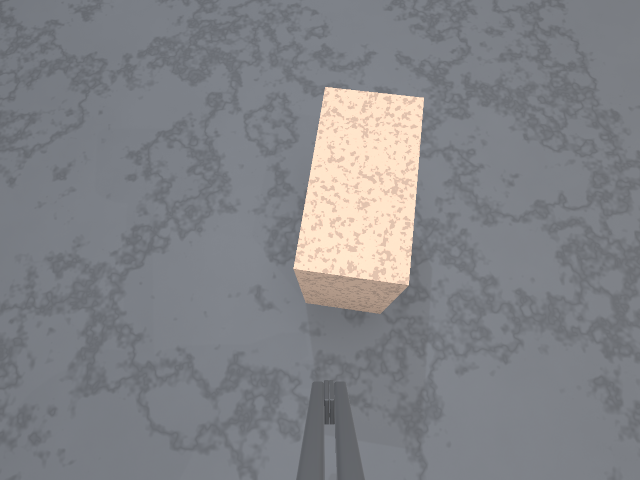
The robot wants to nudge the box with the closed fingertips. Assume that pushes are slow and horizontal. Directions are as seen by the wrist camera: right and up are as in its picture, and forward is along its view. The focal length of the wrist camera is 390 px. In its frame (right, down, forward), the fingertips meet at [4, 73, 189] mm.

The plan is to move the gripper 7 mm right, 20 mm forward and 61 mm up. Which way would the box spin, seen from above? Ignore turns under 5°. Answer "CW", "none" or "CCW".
none

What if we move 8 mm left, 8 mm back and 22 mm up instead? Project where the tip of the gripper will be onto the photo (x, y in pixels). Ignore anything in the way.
[313, 351]

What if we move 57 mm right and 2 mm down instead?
[446, 396]

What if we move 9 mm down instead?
[329, 410]

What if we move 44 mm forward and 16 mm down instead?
[327, 389]
